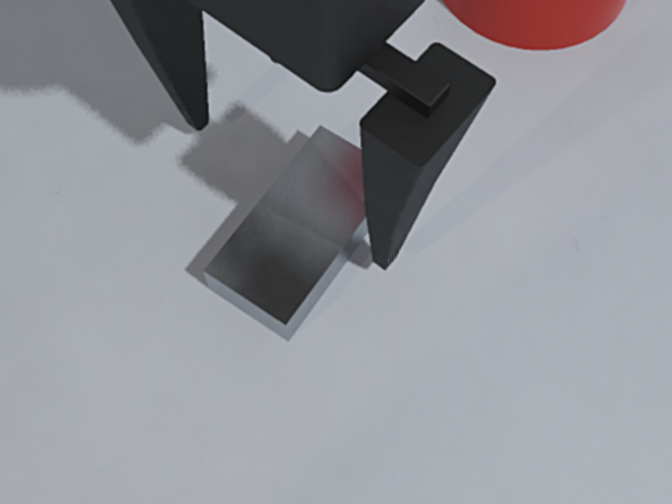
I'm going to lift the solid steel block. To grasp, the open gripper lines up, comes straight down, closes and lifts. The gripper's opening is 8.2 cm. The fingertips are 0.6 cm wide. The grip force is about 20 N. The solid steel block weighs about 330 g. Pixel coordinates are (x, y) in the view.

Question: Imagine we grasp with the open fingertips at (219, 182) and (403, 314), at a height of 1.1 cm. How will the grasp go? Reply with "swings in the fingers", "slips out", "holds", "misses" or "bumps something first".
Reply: holds
